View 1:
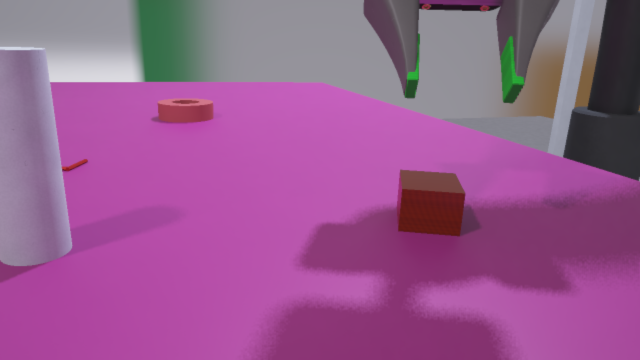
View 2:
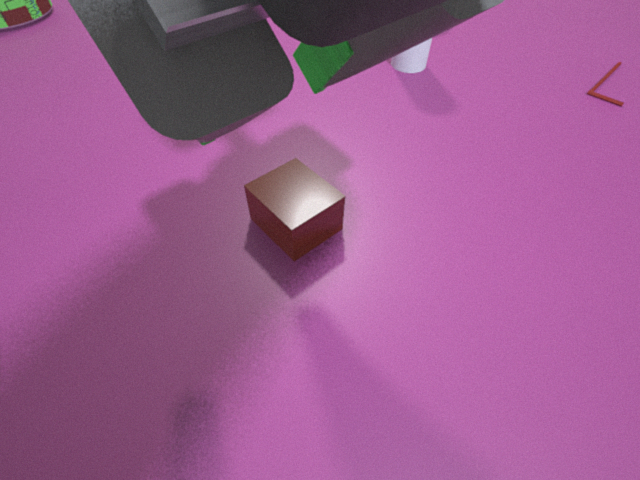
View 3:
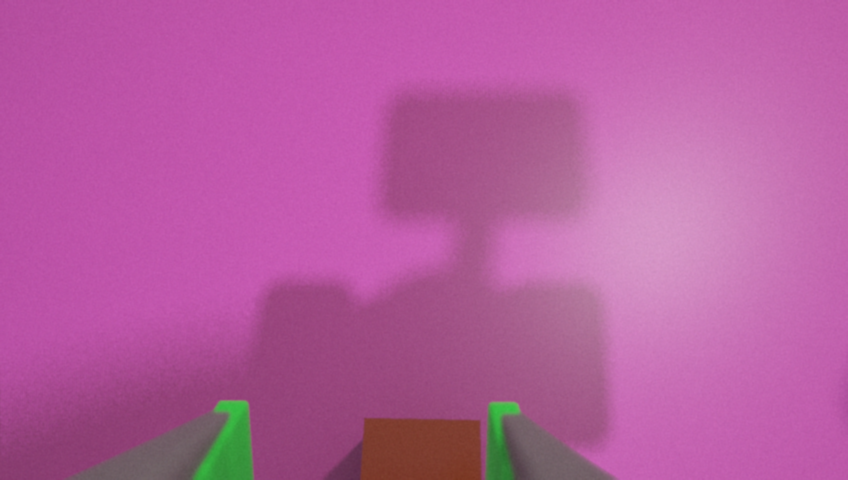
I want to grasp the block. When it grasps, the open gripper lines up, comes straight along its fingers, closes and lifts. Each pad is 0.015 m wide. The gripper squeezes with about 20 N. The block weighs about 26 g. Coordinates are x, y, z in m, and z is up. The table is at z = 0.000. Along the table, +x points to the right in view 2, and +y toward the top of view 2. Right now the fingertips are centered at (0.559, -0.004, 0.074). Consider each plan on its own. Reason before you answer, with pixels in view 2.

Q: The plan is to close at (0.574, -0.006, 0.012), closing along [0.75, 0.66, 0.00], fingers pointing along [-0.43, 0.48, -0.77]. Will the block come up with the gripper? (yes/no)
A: Open fingertips: (265, 236) and (334, 193)
Their height above the table: 0.012 m
Way in: clear.
The fingers overlap it by 0.018 m from their tips.
Width at the pads: 0.031 m
Once gripped, the pads press on it head-on.
Weight: about 26 g
Center of mass: (295, 208)
The pads can hold that.
Answer: yes

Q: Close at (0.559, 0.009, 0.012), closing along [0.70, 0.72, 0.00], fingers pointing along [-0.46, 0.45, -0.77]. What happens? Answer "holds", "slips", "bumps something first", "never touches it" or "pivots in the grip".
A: Open fingertips: (239, 215) and (304, 173)
Their height above the table: 0.012 m
Way in: clear.
The fingers overlap it by 0.022 m from their tips.
Width at the pads: 0.033 m
Once gripped, the pads press on it head-on.
Weight: about 26 g
Center of mass: (295, 208)
The pads can hold that.
Answer: holds

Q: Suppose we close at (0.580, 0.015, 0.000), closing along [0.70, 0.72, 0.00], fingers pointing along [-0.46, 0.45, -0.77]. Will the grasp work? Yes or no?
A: Open fingertips: (285, 222) and (342, 181)
Their height above the table: 0.000 m
Way in: a finger hits the block at (315, 214).
Answer: No

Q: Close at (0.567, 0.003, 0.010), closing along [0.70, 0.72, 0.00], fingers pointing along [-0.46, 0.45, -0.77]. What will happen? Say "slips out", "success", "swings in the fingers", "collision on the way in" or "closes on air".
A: Open fingertips: (256, 227) and (320, 183)
Their height above the table: 0.010 m
Way in: clear.
The fingers overlap it by 0.024 m from their tips.
Width at the pads: 0.033 m
Once gripped, the pads press on it head-on.
Weight: about 26 g
Center of mass: (295, 208)
The pads can hold that.
Answer: success

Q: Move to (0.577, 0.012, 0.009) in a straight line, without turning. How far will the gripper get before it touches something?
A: Path of the gripper's tip: (256, 95) to (310, 194)
Height above the table: 0.074 m to 0.009 m
After 0.049 m, a finger hits the block at (269, 207).
Answer: About 0.049 m

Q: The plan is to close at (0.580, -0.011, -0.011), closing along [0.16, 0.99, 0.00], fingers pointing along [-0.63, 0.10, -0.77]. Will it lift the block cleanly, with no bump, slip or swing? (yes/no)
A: Open fingertips: (307, 285) and (322, 219)
Their height above the table: -0.011 m
Way in: a finger hits the table at (358, 204).
Answer: no

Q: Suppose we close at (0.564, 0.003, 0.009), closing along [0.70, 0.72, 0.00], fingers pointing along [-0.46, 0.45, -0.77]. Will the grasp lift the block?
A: Open fingertips: (250, 228) and (315, 183)
Their height above the table: 0.009 m
Way in: clear.
The fingers overlap it by 0.025 m from their tips.
Width at the pads: 0.034 m
Once gripped, the pads press on it head-on.
Weight: about 26 g
Center of mass: (295, 208)
The pads can hold that.
Answer: Yes

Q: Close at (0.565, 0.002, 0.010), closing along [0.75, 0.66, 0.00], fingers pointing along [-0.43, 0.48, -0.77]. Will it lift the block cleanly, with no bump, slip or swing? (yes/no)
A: Open fingertips: (249, 226) and (318, 184)
Their height above the table: 0.010 m
Way in: clear.
The fingers overlap it by 0.024 m from their tips.
Width at the pads: 0.031 m
Once gripped, the pads press on it head-on.
Weight: about 26 g
Center of mass: (295, 208)
The pads can hold that.
Answer: yes
